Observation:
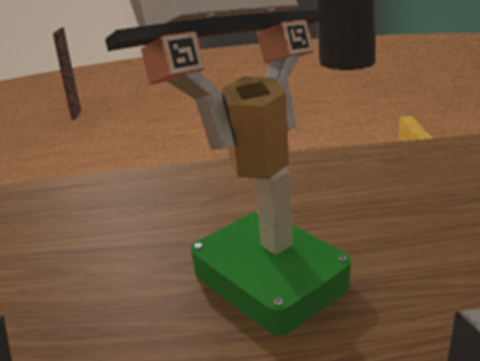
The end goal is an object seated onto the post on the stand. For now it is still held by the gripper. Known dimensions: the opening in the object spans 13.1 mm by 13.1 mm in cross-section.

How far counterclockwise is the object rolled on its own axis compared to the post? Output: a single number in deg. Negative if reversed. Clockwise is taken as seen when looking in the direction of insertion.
-24
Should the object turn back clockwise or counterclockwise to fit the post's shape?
counterclockwise
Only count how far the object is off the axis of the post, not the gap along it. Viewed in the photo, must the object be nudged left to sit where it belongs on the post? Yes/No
No
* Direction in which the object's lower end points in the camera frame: [0.10, 0.75, 0.65]
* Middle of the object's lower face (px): [259, 162]
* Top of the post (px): [272, 168]
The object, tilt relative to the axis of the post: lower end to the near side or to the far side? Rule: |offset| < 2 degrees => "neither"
Far side
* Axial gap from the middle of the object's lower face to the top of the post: 4 mm
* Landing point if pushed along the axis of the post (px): [259, 169]
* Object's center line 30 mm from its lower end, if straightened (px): [254, 104]
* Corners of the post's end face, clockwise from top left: [256, 169], [272, 161], [287, 168], [271, 175]
